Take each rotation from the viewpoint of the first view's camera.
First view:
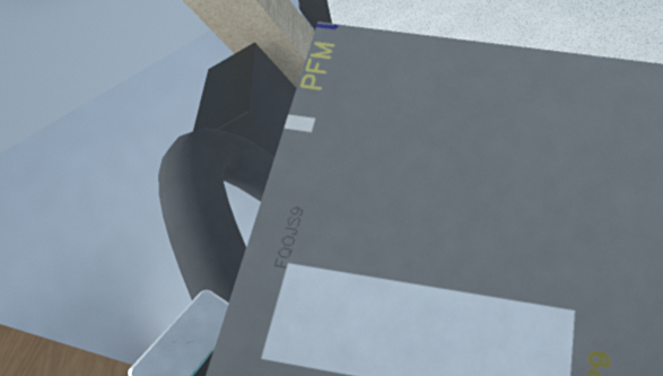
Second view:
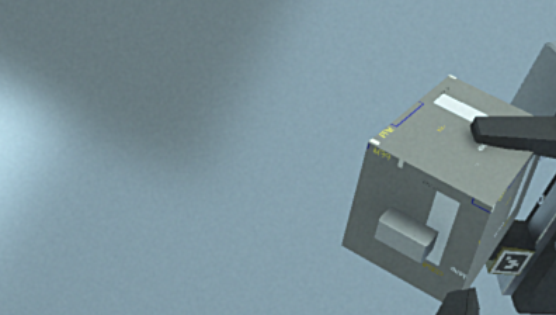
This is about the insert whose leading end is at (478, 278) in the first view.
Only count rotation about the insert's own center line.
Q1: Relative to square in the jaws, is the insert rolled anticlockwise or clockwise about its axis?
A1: clockwise
